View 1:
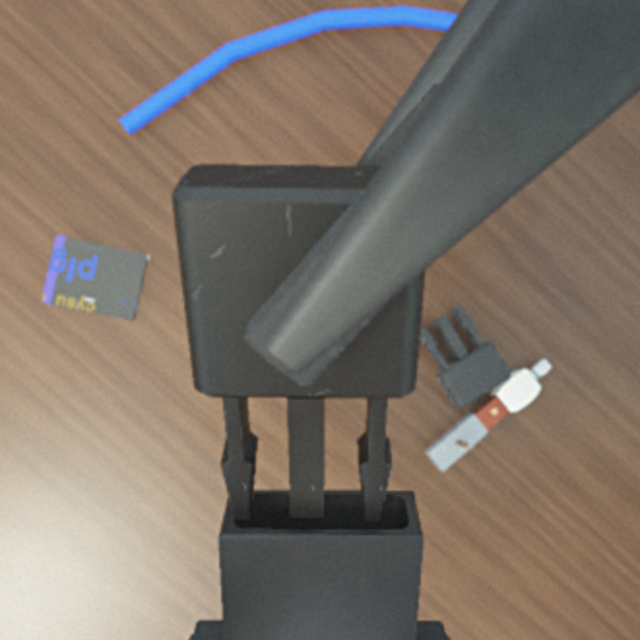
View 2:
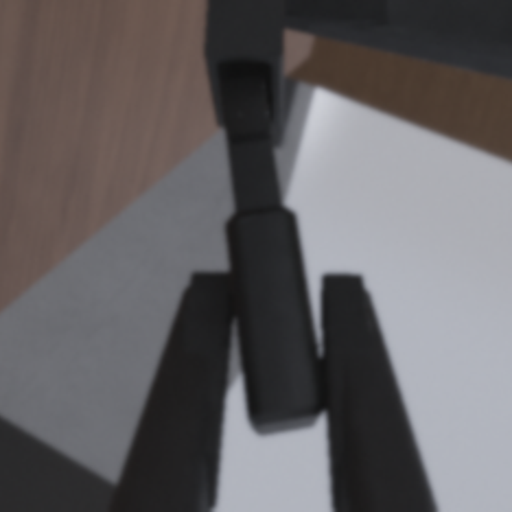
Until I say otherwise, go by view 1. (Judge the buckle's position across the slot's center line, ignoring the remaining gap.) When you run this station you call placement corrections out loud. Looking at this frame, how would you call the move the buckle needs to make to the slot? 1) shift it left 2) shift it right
2

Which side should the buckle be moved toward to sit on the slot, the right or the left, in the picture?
right

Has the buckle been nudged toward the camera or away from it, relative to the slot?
Away from it

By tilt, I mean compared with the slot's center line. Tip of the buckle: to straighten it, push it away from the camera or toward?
Toward
